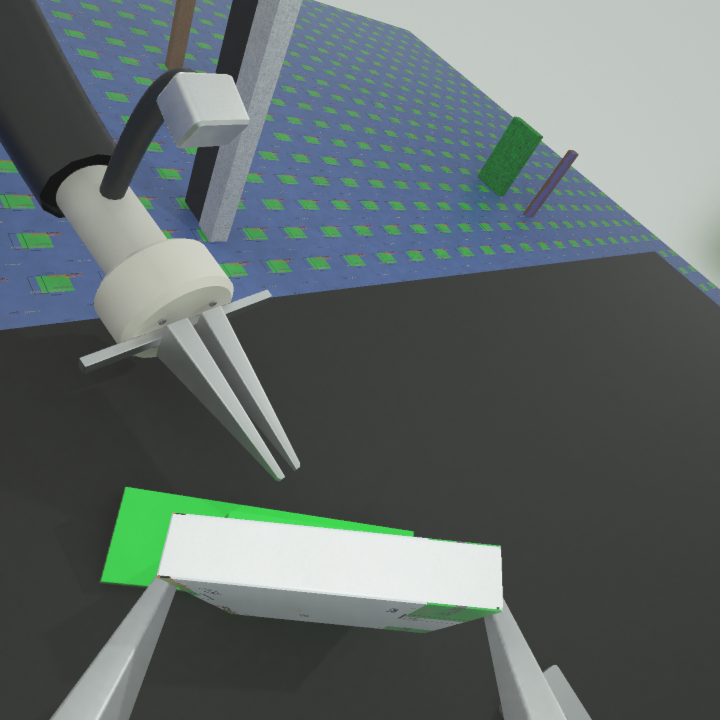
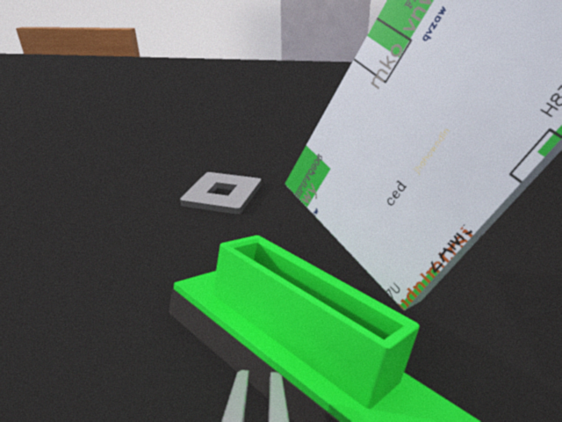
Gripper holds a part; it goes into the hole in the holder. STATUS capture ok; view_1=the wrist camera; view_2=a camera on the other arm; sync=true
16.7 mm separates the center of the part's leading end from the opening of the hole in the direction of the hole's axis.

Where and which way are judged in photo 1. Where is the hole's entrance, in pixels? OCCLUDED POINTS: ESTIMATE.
(322, 553)
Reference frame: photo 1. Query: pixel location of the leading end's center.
(329, 604)
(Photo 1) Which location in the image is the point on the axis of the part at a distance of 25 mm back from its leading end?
(330, 598)
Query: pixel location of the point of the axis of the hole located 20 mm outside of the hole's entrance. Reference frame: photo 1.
(336, 547)
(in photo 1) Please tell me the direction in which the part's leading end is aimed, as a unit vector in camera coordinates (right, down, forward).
[-0.05, 0.48, 0.88]
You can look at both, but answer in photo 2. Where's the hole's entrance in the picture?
(310, 280)
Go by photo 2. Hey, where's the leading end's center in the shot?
(347, 238)
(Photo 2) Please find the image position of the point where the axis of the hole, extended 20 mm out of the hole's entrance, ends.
(319, 241)
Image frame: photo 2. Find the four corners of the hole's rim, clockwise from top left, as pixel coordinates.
(232, 245), (257, 239), (405, 322), (383, 337)
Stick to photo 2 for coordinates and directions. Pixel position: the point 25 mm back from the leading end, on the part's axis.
(375, 200)
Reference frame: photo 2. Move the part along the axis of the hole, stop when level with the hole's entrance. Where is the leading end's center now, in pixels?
(340, 268)
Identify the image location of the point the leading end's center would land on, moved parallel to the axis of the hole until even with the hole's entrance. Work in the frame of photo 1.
(317, 606)
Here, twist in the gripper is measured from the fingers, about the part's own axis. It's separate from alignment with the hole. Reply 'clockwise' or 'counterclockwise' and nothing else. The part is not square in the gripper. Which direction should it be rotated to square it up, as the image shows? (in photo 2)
counterclockwise
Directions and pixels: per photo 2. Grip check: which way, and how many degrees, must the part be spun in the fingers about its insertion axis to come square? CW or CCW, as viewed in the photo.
CCW 2°
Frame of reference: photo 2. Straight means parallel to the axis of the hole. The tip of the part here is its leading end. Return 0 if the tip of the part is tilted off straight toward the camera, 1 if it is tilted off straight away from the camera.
1
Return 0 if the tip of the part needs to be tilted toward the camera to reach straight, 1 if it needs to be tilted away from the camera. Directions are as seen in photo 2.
0
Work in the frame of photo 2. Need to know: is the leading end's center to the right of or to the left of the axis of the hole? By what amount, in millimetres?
12.7 mm right
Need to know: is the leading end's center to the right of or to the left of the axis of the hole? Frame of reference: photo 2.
Right
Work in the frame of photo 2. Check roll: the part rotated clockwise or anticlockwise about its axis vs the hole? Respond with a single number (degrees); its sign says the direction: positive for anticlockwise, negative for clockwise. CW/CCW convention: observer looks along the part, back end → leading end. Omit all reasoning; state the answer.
-2
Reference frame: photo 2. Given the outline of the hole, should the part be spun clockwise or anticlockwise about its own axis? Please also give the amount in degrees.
2° anticlockwise
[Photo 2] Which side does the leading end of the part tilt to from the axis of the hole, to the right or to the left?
Left
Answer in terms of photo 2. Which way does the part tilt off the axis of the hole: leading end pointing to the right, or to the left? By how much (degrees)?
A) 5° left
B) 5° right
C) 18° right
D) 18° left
D
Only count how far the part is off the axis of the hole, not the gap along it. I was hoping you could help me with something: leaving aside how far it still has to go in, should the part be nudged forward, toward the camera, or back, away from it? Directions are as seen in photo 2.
forward
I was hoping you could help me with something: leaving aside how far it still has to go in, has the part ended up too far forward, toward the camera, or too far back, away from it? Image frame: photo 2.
back
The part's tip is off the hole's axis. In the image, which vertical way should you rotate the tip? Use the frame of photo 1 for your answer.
Up
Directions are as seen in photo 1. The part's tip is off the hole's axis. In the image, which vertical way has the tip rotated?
Down
